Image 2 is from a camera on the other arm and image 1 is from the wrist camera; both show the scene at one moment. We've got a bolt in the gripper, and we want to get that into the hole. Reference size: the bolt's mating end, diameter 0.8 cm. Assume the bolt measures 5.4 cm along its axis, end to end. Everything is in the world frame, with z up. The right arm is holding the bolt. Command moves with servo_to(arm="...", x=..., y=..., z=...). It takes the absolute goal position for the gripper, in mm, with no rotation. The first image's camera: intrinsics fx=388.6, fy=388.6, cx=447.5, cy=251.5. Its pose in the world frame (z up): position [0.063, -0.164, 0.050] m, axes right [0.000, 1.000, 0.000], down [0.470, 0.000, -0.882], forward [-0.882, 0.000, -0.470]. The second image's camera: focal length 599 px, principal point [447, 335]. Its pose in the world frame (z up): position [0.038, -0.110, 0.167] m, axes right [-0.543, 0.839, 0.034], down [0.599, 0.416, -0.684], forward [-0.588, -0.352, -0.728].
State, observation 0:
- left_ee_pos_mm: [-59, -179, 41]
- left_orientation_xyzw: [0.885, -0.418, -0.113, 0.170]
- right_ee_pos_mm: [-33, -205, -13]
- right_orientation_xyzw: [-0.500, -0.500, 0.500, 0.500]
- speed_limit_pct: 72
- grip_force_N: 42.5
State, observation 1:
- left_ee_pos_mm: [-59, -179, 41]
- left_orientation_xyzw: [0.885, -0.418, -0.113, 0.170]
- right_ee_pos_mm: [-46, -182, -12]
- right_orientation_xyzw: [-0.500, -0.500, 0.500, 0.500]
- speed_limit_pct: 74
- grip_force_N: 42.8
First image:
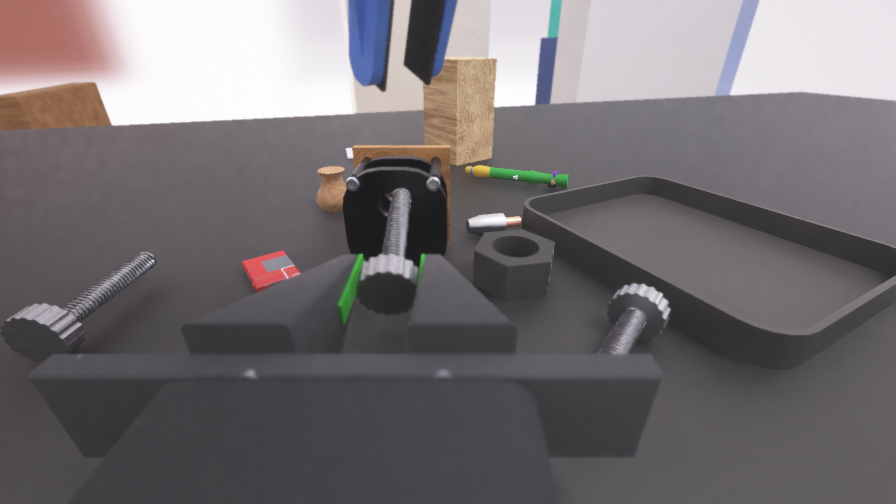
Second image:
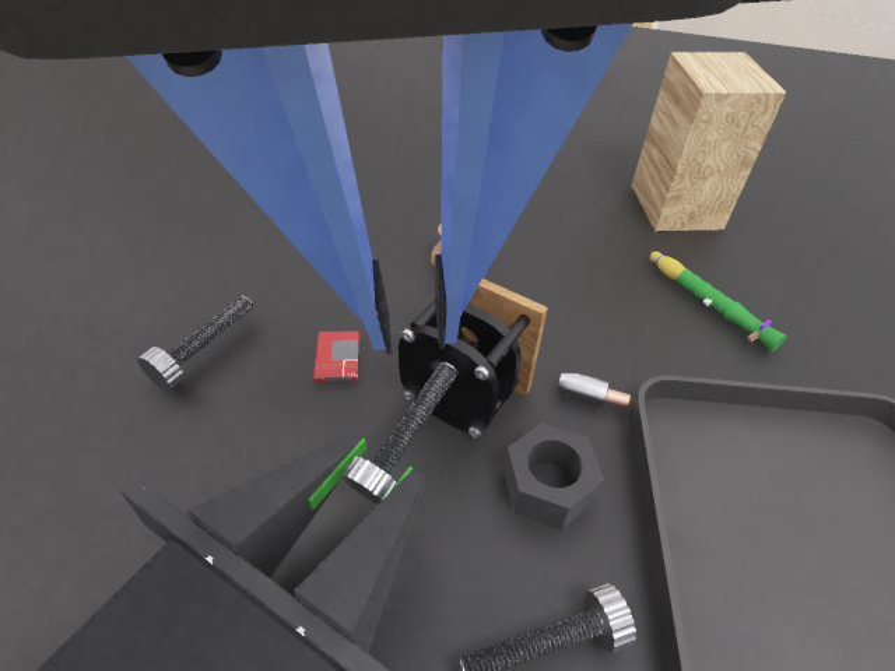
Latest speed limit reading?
74%
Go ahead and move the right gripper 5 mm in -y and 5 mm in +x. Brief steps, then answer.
Now at [-46, -182, -12]
Move by [5, -5, 0]
x: -46 + 5 = -41
y: -182 - 5 = -187
z: -12 + 0 = -12
So: servo_to(arm="right", x=-41, y=-187, z=-12)
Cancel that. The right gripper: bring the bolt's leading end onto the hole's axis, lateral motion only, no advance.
servo_to(arm="right", x=-46, y=-187, z=-16)
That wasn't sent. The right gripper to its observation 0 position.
servo_to(arm="right", x=-33, y=-205, z=-13)
